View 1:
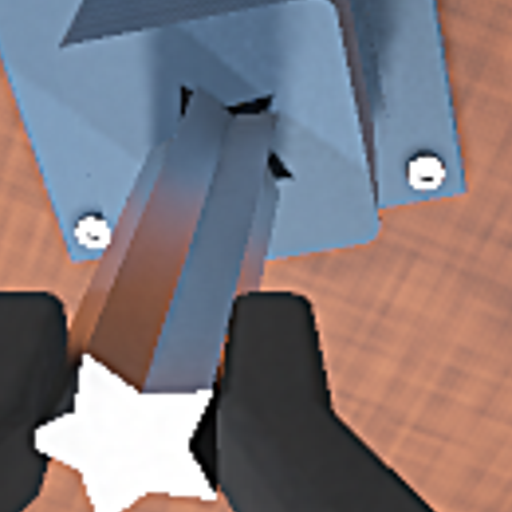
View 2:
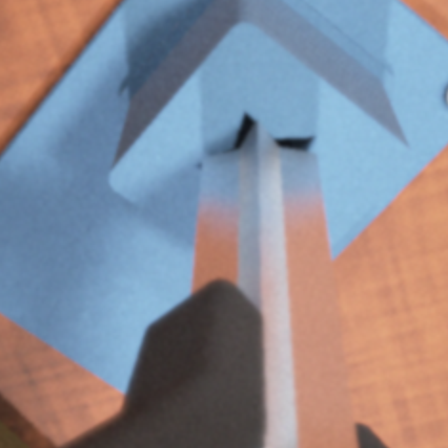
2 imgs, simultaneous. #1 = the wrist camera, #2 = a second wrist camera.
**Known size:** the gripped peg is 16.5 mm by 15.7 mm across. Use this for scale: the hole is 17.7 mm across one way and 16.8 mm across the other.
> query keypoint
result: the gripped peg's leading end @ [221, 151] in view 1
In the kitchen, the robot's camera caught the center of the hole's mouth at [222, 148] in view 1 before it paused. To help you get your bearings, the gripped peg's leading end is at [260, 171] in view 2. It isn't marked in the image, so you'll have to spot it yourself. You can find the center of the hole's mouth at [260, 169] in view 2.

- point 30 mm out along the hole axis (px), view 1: [200, 276]
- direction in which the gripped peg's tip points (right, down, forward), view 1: [0.09, -0.49, 0.87]
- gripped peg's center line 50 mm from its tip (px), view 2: [266, 428]
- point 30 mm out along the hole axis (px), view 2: [267, 280]
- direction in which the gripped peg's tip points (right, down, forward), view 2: [0.02, -0.43, 0.90]
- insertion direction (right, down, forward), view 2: [0.01, -0.37, 0.93]
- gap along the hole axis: 0.0008 m
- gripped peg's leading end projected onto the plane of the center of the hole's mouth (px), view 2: [260, 169]
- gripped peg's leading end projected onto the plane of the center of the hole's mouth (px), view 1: [221, 148]
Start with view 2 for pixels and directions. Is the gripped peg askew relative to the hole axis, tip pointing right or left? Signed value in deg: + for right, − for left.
1
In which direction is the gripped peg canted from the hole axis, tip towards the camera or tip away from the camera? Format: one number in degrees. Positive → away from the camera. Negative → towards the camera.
-4
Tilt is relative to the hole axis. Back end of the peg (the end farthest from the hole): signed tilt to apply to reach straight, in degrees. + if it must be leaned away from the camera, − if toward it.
-4°
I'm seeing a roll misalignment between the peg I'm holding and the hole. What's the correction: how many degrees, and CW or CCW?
11° CCW
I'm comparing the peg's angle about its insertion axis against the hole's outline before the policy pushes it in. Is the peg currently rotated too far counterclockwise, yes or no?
No.
